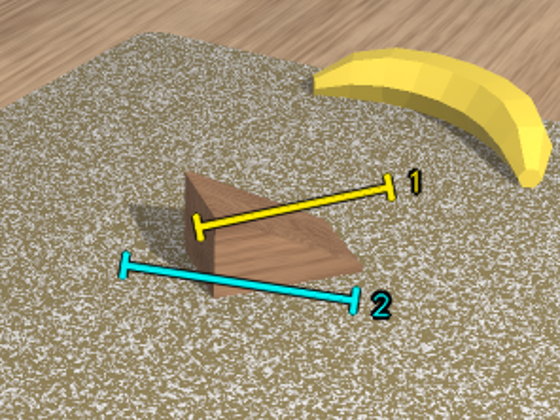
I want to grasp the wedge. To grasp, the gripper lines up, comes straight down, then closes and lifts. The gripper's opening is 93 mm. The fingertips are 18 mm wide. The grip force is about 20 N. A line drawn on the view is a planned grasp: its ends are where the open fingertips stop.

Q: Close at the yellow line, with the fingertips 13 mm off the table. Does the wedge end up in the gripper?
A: No.
